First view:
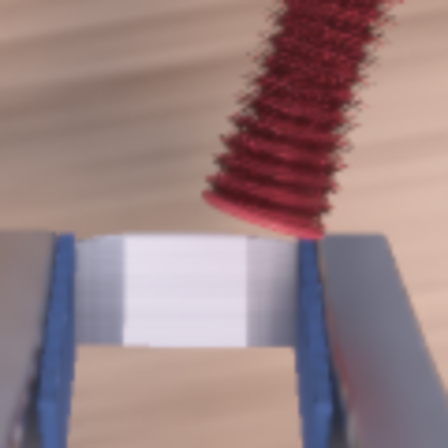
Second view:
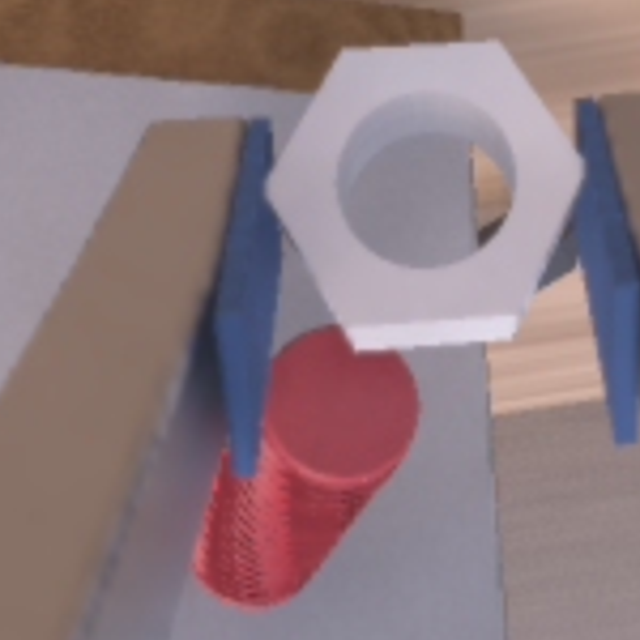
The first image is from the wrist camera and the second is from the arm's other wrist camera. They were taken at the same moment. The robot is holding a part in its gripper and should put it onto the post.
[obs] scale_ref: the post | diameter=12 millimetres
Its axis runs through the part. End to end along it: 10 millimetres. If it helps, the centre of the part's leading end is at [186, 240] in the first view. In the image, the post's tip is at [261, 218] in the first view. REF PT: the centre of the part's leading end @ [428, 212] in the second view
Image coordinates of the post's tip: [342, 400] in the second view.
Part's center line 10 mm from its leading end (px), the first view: [185, 343]
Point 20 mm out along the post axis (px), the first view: [191, 425]
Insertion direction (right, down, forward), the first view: [0.31, -0.94, -0.10]
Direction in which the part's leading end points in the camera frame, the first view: [0.01, -0.99, 0.13]
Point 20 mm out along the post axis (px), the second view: [420, 278]
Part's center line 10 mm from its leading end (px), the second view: [426, 178]
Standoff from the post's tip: 6.0 mm
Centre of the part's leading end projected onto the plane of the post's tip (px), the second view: [407, 248]
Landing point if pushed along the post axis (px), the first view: [205, 183]
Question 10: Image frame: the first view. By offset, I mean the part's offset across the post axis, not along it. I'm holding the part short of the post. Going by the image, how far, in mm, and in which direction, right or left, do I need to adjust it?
6.0 mm, right
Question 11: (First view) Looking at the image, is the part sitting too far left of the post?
Yes
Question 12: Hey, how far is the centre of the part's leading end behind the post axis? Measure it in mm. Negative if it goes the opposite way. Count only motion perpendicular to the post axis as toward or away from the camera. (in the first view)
11.6
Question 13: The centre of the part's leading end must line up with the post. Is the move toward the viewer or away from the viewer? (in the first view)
Toward
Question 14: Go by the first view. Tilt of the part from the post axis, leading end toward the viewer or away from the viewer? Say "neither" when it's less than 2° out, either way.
Away
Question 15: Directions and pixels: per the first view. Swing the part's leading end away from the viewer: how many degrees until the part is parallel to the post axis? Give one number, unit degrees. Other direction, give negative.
-13
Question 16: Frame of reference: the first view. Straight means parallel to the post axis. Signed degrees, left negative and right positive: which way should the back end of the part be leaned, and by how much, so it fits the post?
-18°
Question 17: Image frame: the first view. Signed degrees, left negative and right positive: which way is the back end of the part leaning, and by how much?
+18°
